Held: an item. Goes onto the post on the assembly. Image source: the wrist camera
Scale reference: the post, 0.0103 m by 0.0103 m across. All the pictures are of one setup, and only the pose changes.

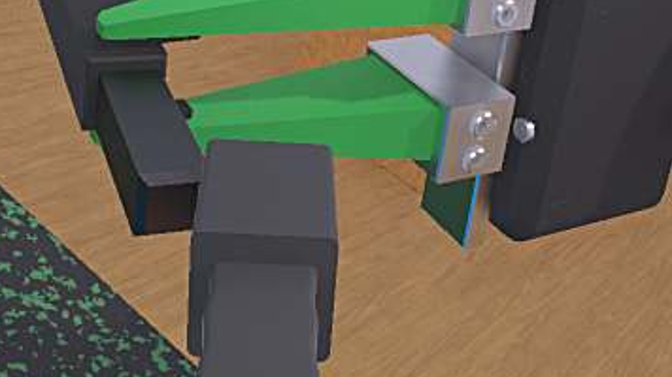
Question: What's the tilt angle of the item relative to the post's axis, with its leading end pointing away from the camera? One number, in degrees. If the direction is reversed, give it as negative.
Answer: 11

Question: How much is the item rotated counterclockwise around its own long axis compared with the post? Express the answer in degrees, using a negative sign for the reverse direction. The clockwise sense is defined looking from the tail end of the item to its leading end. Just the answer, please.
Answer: 3

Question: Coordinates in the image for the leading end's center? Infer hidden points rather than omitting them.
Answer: (266, 196)

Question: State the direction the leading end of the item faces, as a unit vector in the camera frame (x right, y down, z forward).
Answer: [-0.01, -0.29, 0.96]

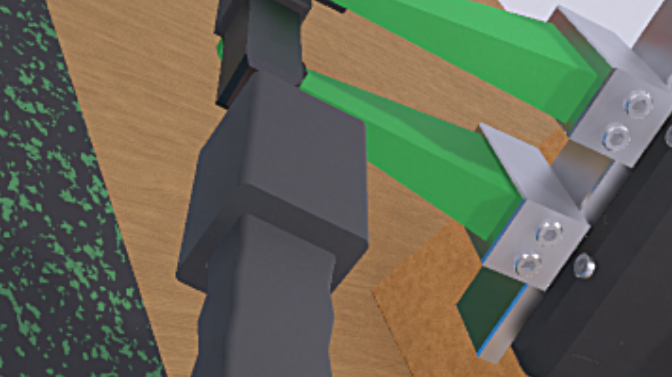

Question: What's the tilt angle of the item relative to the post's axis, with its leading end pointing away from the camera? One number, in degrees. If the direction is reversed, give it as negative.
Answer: -11

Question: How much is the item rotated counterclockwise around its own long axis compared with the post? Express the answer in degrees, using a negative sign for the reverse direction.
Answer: -1

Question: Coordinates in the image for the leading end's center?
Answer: (281, 139)

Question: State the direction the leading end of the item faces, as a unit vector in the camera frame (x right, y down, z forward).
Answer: [0.03, -0.44, 0.90]

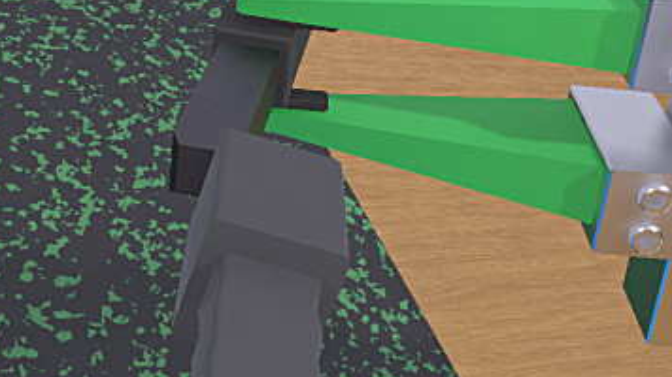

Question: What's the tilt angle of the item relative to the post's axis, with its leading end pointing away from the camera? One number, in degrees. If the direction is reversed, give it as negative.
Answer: 5

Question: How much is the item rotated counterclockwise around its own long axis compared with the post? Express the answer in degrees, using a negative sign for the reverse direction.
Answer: -12

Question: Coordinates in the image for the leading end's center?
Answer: (265, 196)

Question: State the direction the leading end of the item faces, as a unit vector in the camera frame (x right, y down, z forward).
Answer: [-0.01, -0.29, 0.96]

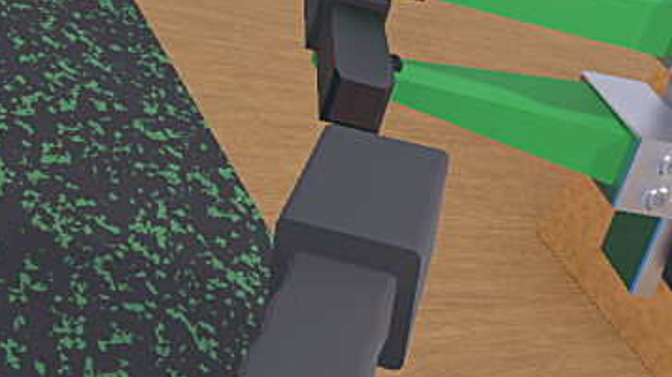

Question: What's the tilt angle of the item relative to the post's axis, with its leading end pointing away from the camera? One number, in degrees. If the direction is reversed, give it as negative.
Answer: 0

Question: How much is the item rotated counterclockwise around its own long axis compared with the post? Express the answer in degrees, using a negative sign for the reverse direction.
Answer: 9

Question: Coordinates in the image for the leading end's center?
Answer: (378, 190)

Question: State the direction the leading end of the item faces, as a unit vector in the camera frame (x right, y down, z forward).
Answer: [0.26, -0.32, 0.91]

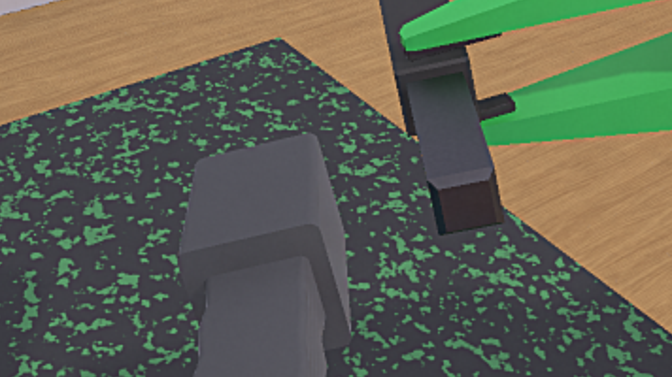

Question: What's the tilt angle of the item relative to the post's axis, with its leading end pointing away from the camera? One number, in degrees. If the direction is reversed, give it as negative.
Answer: 3

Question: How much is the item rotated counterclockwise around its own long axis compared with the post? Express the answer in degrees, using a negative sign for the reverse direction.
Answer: 2

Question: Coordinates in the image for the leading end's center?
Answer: (270, 199)

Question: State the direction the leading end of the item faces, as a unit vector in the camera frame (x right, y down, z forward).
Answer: [-0.01, -0.28, 0.96]

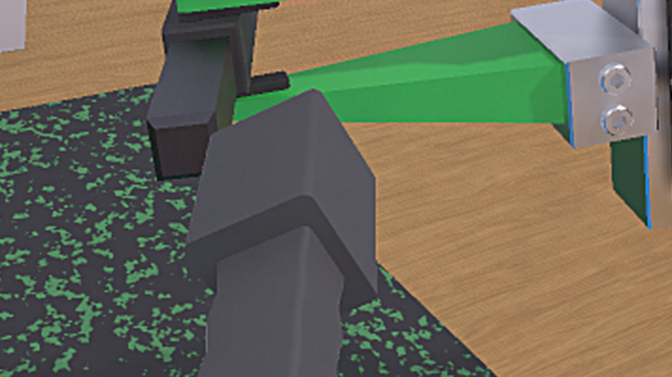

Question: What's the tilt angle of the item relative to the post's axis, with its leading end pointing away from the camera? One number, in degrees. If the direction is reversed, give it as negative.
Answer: -9

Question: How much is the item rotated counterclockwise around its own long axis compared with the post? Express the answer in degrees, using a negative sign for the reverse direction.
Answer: 22

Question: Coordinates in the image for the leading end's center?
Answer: (293, 158)

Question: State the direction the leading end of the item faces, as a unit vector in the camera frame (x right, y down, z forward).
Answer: [0.05, -0.40, 0.92]

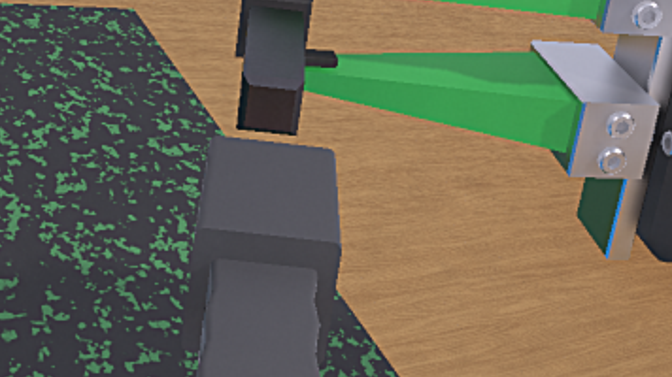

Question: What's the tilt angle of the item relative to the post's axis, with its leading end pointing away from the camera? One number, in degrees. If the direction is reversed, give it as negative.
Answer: 0

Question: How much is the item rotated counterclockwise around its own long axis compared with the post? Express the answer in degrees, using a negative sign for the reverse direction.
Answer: 0

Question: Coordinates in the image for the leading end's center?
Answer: (265, 196)

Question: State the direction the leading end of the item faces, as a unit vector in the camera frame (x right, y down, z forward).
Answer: [-0.01, -0.29, 0.96]
